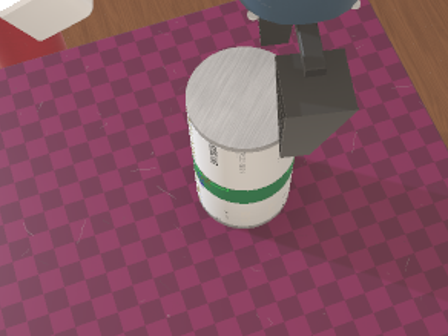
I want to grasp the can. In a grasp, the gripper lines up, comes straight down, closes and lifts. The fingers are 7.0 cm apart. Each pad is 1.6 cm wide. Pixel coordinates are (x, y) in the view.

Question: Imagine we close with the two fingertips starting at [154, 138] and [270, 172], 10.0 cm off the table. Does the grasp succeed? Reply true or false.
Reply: false
